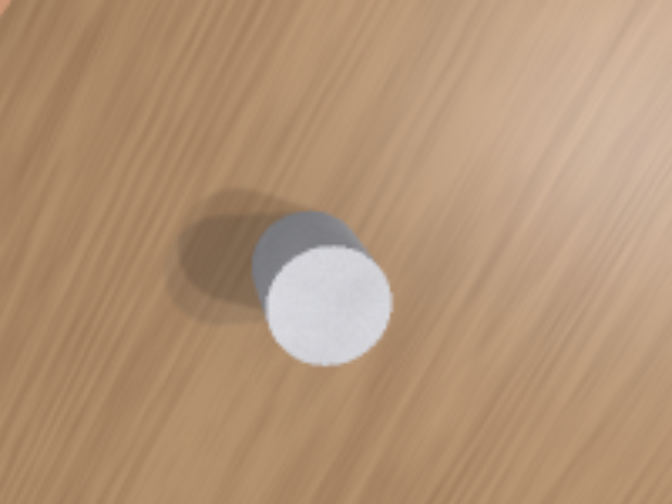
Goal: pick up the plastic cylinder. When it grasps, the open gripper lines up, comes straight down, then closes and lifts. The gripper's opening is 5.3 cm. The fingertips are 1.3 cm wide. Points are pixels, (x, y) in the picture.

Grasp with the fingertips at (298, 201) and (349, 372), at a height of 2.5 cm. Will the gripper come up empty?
No.
